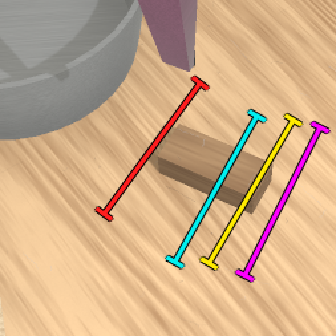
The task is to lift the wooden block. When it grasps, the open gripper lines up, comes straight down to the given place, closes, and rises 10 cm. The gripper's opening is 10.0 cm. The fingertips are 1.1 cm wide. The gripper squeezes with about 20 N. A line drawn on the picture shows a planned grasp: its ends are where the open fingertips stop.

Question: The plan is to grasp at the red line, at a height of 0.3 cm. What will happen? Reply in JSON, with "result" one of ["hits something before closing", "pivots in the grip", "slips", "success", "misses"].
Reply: {"result": "misses"}
